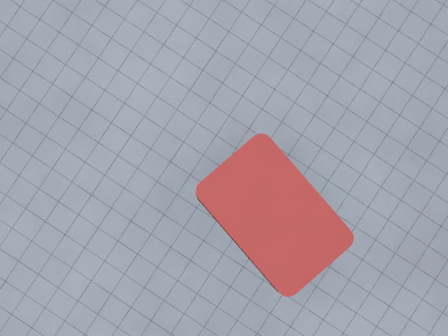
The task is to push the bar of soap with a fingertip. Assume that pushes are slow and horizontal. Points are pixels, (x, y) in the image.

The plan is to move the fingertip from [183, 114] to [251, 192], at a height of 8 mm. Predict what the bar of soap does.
It slides along with almost no turn.
